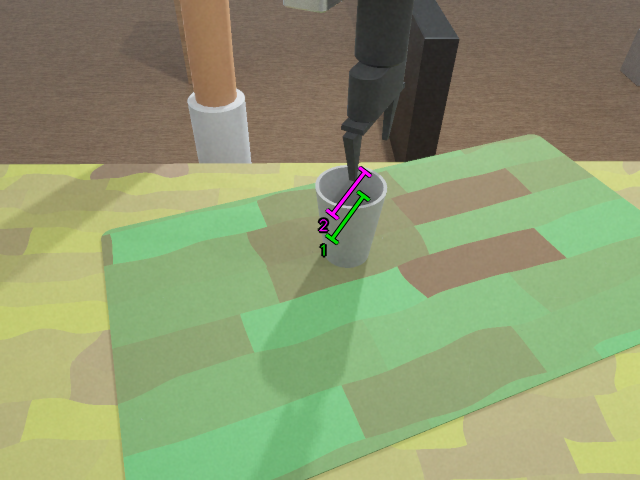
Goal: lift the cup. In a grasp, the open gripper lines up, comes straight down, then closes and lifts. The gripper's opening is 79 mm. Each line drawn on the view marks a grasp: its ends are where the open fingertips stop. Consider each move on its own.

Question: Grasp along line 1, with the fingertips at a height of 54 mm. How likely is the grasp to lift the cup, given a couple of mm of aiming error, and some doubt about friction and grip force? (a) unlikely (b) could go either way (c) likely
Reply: c

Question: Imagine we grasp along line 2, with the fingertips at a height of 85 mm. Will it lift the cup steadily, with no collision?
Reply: Yes
